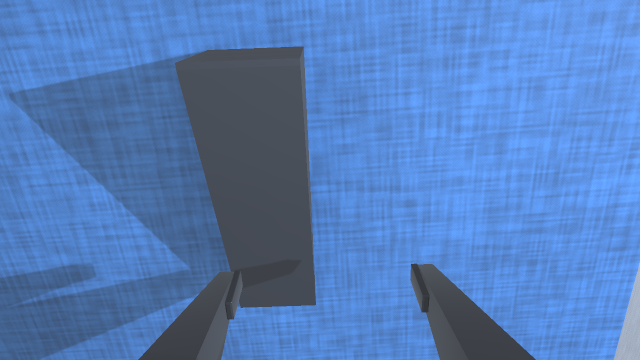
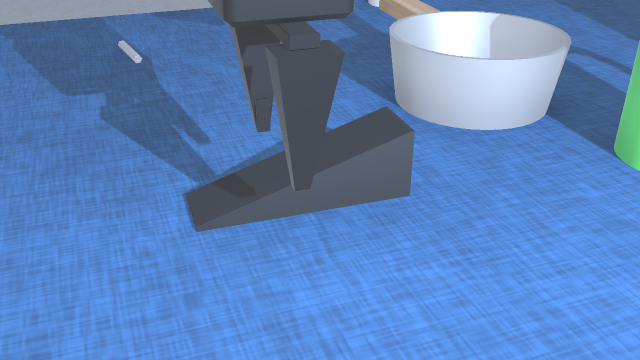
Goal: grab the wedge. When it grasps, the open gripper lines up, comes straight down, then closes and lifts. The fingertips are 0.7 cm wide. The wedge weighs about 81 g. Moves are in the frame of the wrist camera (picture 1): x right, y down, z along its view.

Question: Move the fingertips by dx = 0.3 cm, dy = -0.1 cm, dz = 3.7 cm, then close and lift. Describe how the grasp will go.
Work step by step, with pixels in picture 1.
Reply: Open fingertips: (263, 255) and (398, 250)
Their height above the table: 0.4 cm
Way in: a finger hits the wedge at (259, 261).
Answer: A finger hits the wedge on the way in.

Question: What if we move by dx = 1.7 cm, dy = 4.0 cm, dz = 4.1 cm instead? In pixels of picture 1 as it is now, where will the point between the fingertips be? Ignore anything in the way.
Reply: (361, 342)

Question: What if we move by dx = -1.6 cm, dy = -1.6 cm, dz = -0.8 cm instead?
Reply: (277, 233)
